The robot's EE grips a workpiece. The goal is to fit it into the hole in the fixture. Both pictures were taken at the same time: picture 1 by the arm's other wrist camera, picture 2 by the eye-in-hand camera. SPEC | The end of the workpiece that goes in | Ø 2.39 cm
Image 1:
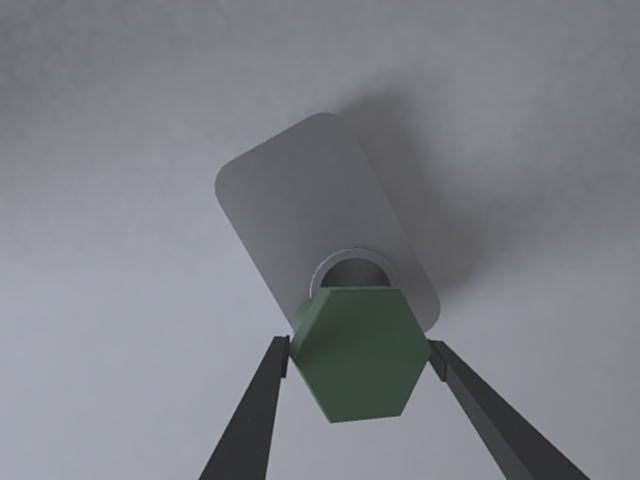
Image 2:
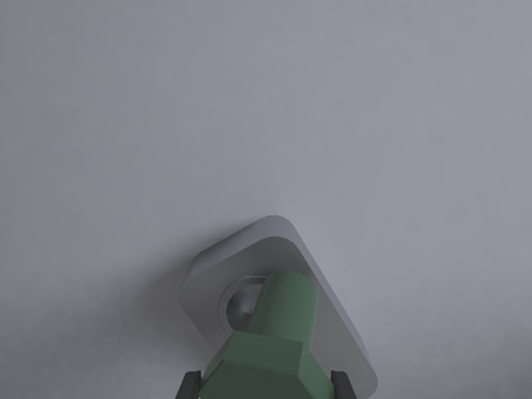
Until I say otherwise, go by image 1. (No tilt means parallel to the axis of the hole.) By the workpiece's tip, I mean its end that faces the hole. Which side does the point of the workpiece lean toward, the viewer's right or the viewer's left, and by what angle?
The viewer's left, 15°

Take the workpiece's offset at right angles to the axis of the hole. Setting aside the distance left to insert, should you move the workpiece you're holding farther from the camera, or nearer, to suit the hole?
Nearer

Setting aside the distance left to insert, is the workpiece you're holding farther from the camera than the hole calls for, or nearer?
Farther

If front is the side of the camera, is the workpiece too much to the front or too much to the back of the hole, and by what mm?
Too much to the back, 9.2 mm.

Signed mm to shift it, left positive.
-15.4 mm

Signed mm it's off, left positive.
15.4 mm

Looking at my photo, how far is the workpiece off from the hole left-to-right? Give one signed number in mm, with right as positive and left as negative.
-15.4 mm

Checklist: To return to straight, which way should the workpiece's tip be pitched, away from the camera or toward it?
The tip should be pitched 8° toward the camera.

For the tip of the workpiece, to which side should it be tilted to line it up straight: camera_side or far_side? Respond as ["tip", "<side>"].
["tip", "camera_side"]

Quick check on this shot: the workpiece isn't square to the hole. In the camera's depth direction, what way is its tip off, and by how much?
Away from the camera, 8°
